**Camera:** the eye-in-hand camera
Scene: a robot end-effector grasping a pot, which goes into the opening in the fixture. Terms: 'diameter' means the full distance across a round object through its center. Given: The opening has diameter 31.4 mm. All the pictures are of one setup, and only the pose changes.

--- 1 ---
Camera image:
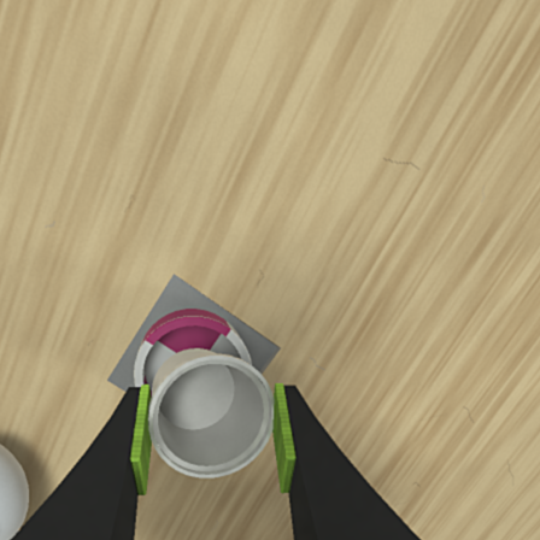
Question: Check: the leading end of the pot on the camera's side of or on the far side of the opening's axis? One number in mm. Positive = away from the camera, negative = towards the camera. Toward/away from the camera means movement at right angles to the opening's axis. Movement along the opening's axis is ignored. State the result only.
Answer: 2.4

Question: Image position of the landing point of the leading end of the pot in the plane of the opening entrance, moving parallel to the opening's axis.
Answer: (194, 384)

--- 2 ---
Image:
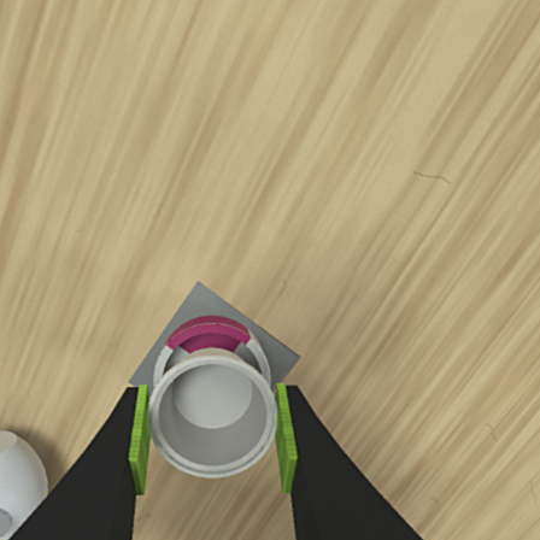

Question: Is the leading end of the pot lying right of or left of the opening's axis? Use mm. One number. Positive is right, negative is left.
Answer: 0.0

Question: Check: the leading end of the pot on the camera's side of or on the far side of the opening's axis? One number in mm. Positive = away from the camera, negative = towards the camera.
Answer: 0.0

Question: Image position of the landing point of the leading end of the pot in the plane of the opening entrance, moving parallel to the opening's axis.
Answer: (212, 383)

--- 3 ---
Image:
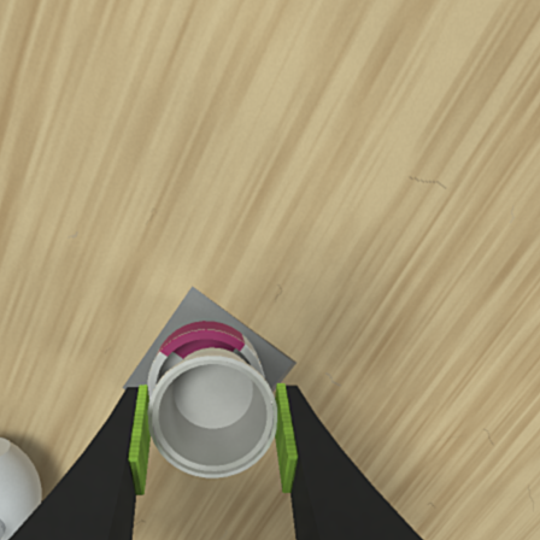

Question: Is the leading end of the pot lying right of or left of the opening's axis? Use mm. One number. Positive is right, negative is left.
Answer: 2.0

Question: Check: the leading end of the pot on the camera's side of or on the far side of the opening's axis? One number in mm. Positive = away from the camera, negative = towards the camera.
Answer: -1.5

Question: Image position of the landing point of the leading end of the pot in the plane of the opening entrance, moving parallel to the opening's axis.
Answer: (212, 384)

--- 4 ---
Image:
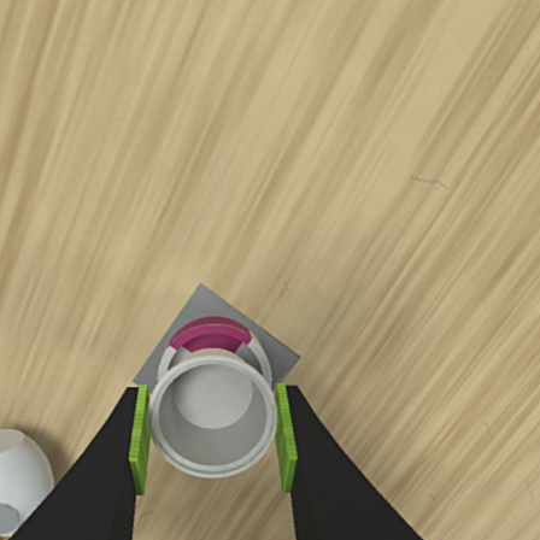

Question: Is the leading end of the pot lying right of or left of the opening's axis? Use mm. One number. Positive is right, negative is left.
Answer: -0.7

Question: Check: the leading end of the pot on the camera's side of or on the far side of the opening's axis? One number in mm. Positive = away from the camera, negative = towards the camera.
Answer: -0.9

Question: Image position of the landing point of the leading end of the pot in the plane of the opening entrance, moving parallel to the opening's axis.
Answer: (212, 379)

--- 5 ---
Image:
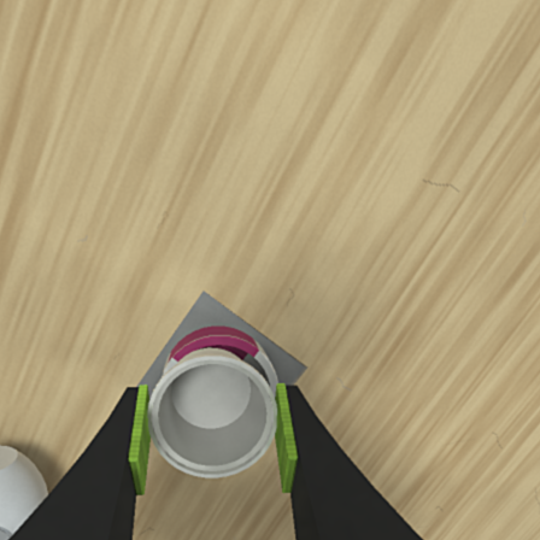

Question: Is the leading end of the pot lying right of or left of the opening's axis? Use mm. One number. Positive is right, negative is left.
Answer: -2.5

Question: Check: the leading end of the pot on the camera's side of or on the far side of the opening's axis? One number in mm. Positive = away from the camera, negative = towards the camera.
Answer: -2.8

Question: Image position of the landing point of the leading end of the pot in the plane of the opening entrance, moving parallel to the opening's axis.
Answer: (210, 388)

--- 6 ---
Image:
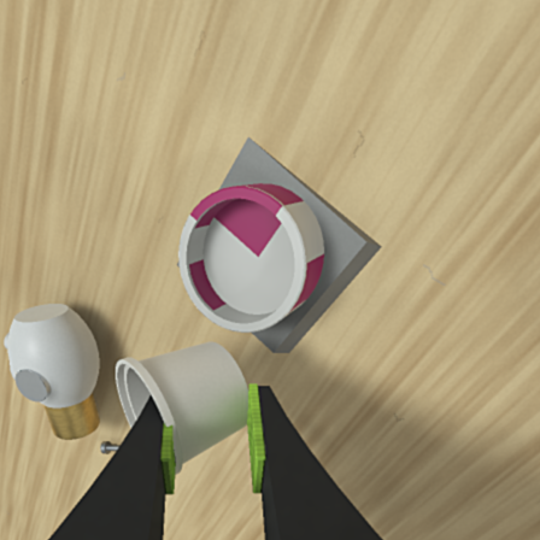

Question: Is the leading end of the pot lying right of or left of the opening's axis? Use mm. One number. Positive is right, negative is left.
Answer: 1.0

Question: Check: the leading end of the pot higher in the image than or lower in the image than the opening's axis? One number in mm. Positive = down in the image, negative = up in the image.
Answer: 30.7

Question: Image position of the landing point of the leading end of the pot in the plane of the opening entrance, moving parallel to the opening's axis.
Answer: (238, 373)

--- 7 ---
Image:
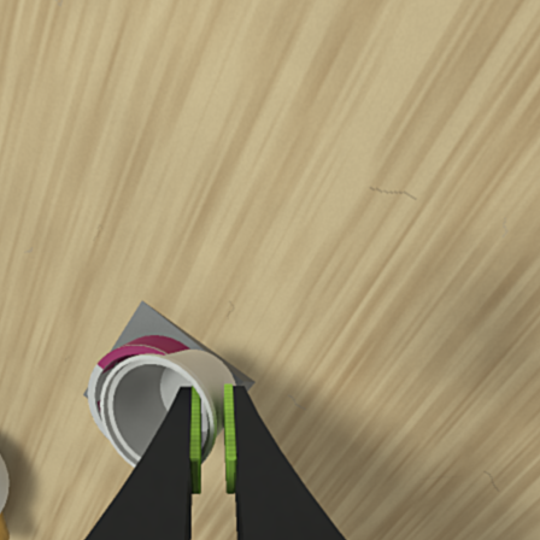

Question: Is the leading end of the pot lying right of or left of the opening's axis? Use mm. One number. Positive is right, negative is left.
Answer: 18.9

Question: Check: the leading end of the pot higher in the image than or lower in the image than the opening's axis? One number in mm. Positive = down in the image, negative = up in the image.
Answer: -5.8

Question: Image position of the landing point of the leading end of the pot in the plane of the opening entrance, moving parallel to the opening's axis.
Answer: (199, 390)
